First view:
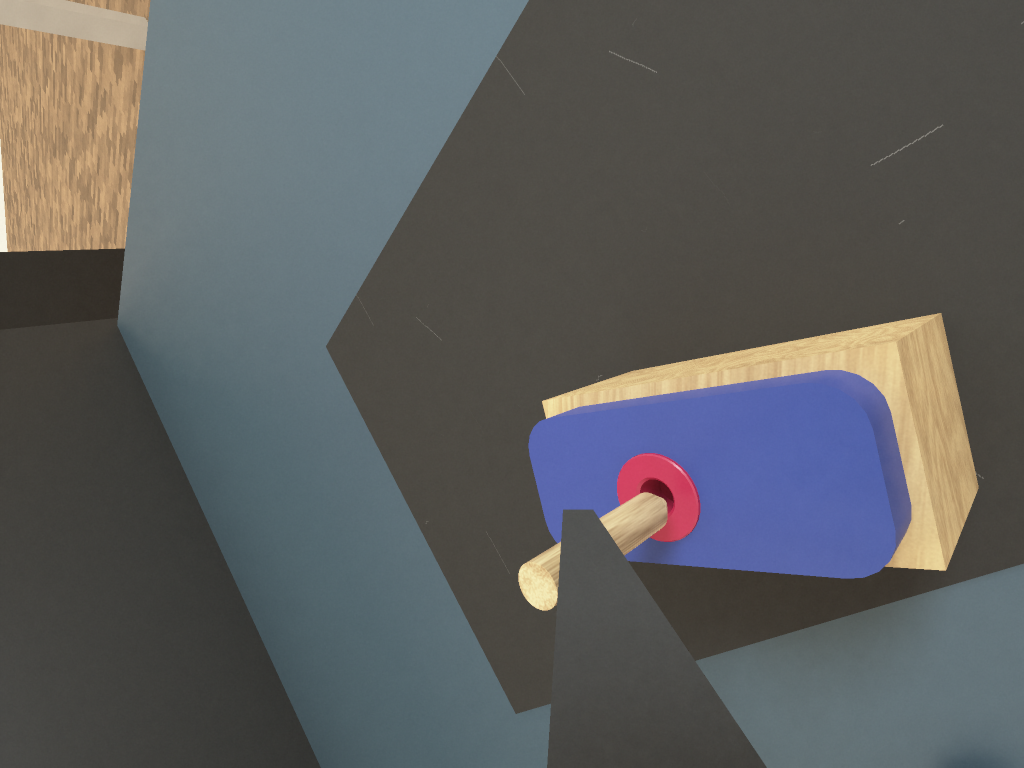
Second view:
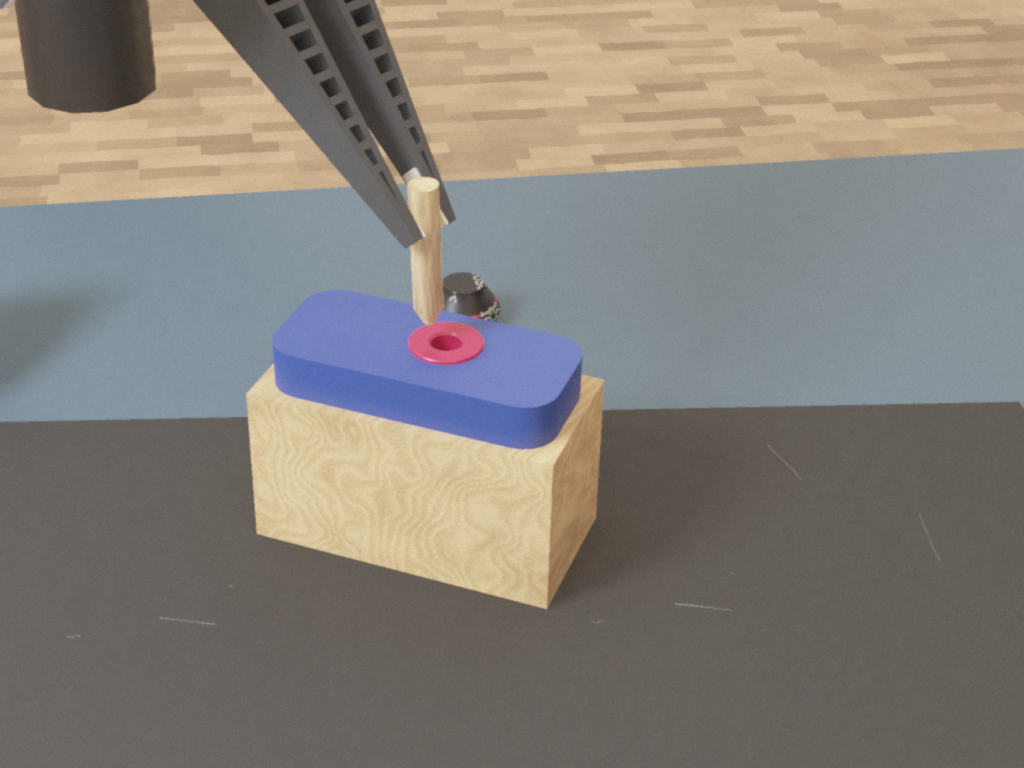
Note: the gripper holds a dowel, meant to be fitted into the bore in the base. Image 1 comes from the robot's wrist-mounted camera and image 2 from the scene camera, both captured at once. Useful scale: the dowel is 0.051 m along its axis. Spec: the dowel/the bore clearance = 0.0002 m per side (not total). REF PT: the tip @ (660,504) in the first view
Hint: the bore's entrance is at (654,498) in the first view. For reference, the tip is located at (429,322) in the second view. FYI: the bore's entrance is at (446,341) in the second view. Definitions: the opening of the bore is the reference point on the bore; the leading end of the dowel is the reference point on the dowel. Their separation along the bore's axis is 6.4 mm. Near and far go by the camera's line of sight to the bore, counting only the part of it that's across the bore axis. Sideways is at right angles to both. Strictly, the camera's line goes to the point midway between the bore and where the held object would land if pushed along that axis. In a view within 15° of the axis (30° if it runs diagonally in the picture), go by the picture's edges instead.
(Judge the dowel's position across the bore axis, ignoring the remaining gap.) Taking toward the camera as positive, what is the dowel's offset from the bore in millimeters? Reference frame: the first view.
5.4 mm
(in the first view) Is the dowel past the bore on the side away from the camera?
No
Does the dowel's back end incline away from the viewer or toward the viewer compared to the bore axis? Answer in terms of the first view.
Toward
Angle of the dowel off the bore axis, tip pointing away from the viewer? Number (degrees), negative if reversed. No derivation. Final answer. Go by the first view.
2.0
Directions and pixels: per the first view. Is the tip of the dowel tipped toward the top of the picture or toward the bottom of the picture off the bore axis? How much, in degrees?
0.1° down
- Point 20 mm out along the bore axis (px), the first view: (614,524)
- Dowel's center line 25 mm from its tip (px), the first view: (608,538)
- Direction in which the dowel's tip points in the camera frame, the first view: [0.66, -0.17, 0.73]
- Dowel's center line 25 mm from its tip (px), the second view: (426,256)
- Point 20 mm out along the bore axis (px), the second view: (446,289)
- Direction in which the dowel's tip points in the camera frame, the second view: [0.01, 0.83, 0.56]
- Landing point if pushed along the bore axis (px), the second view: (429,338)
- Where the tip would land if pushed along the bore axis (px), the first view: (672,496)
